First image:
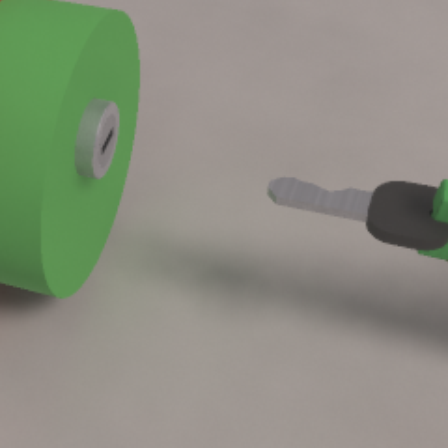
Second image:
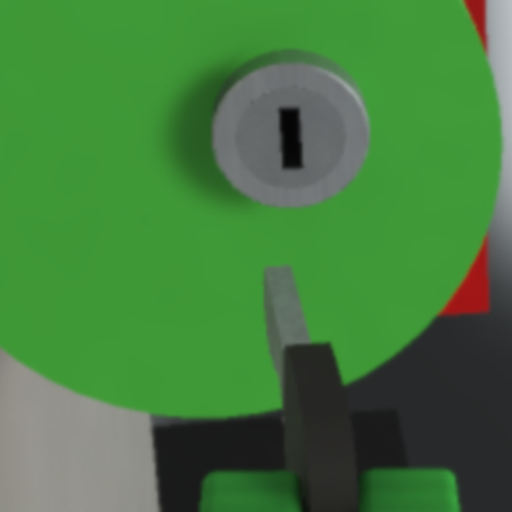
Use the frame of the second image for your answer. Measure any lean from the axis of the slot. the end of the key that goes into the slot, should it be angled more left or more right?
right

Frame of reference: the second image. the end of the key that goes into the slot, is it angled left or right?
left

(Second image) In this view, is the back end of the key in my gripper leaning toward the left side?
No

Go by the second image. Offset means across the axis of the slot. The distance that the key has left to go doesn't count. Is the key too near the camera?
Yes

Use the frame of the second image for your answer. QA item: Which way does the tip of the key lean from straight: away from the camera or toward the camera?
The tip leans 3.8° away from the camera.

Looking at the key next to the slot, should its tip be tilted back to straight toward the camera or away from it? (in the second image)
Its tip should be tilted back toward the camera.

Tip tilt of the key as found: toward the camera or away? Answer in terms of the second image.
As found, the tip is tilted 3.8° away from the camera.

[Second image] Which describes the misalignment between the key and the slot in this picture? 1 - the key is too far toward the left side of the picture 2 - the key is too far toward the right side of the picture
1

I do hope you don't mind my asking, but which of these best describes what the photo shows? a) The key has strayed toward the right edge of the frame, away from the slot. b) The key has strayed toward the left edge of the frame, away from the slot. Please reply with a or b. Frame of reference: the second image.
b
